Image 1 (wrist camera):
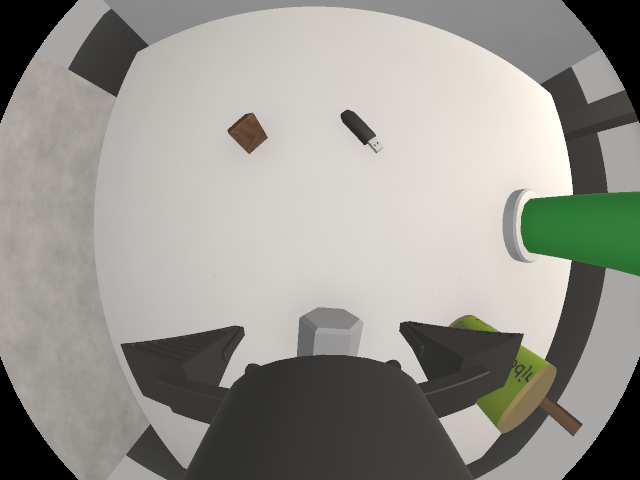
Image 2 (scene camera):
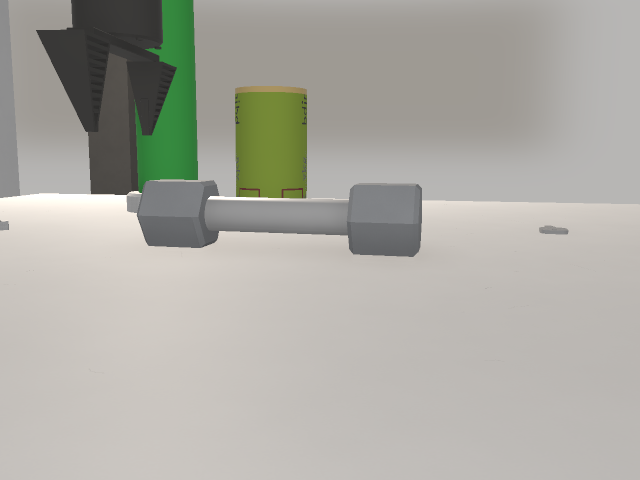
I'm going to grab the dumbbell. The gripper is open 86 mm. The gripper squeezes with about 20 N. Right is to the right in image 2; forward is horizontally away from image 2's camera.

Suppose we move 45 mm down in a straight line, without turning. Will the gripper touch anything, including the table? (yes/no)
no
